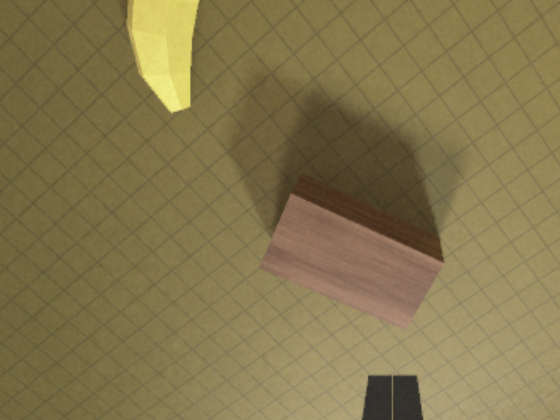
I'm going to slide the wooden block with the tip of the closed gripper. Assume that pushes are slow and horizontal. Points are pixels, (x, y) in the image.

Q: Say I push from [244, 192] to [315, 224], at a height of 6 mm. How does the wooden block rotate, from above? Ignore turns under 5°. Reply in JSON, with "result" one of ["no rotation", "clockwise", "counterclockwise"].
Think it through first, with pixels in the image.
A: In the image, it goes mostly right.
The center of mass is at [353, 251]. Projected to the push's height, it's at [354, 243].
The push's line passes through the center of mass.
Pushing right, through the center of mass, slides it with almost no turn.
Answer: {"result": "no rotation"}
